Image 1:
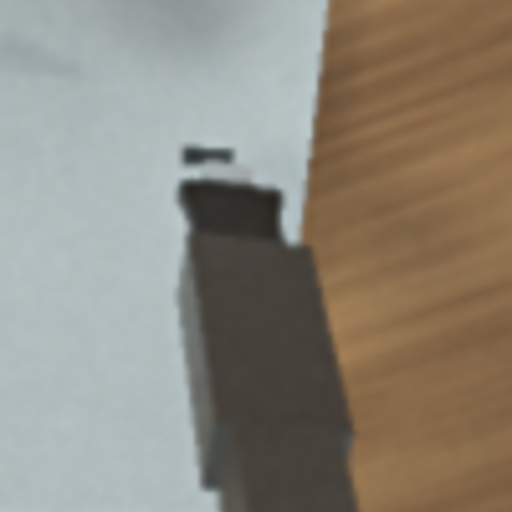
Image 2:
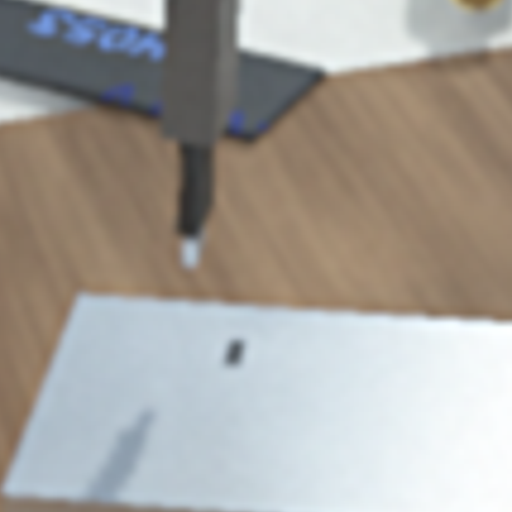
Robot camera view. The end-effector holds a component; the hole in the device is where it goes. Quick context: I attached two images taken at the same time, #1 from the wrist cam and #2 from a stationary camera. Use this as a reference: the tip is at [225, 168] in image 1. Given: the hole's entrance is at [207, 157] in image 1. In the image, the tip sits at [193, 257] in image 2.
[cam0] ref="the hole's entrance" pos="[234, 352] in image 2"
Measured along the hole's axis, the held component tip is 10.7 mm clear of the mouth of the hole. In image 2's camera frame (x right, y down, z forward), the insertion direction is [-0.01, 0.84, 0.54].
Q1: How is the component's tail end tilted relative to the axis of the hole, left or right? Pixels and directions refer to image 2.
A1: Right
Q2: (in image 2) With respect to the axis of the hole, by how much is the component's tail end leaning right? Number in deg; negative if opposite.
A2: 3
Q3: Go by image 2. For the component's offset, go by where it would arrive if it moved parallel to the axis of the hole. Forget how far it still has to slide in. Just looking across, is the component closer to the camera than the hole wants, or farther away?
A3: farther away
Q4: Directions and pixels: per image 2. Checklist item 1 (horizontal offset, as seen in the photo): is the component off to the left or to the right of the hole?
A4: Left
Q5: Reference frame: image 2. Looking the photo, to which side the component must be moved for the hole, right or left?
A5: Right
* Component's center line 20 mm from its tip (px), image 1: [250, 307]
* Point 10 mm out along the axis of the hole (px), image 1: [218, 211]
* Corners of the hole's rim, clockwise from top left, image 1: [182, 145], [235, 149], [233, 169], [180, 166]
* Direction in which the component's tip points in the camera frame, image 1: [-0.13, -0.68, 0.72]
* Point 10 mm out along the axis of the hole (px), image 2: [232, 267]
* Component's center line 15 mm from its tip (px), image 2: [198, 121]
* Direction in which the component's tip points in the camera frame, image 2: [-0.07, 0.84, 0.54]
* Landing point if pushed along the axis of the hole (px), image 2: [196, 349]
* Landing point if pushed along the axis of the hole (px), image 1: [213, 112]
